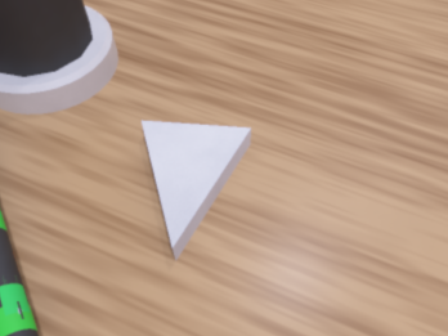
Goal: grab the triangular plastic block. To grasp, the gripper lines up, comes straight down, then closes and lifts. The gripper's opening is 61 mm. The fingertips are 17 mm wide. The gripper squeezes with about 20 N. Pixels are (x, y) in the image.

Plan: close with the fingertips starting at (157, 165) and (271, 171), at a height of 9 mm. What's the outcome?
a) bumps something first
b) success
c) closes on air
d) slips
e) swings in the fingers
a
